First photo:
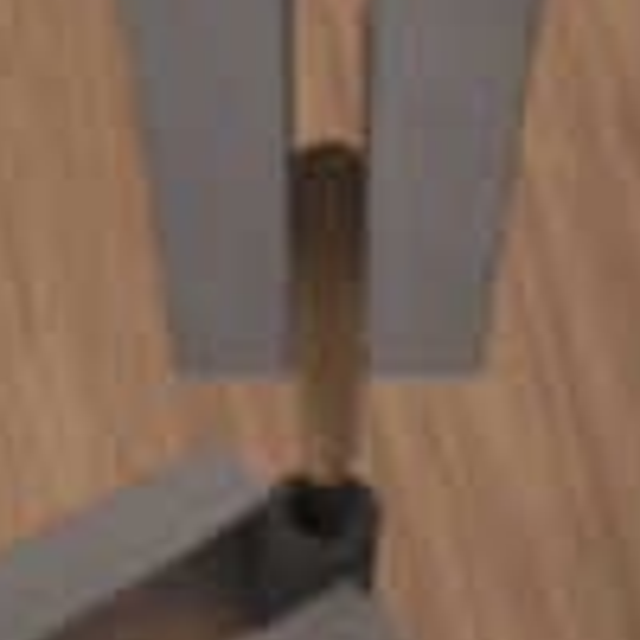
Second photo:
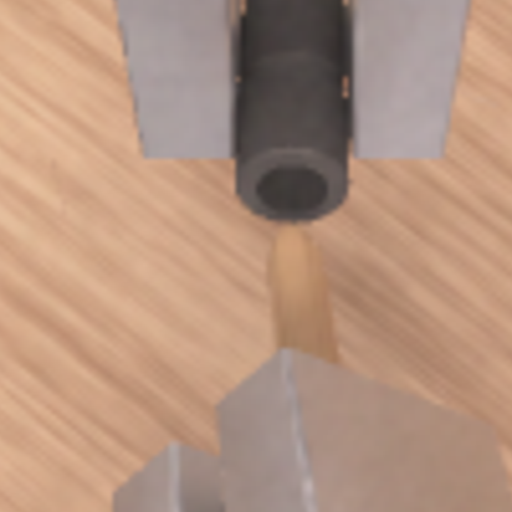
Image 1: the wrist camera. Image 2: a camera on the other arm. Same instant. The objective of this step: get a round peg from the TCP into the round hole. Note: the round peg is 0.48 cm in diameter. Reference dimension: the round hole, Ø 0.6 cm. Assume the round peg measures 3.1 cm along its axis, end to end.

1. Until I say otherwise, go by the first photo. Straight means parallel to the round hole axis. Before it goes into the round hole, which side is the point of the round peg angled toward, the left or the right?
It's angled toward the right.

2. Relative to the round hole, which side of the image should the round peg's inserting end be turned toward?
Left

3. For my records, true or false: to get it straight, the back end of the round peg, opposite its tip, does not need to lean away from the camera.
True

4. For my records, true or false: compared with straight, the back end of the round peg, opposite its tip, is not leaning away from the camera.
False

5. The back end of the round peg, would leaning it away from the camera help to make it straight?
No
